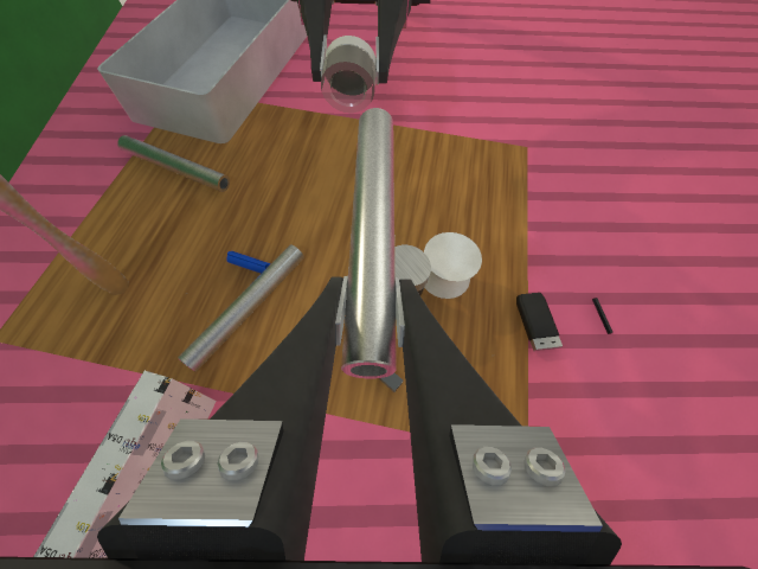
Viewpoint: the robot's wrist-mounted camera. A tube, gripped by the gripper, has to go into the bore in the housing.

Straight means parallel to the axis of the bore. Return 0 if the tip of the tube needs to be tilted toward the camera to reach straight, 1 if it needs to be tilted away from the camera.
0
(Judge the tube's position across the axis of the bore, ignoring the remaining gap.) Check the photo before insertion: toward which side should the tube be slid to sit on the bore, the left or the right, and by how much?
The left, 16.8 mm
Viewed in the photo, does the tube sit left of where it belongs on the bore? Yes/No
No
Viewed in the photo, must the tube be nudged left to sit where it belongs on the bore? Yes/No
Yes
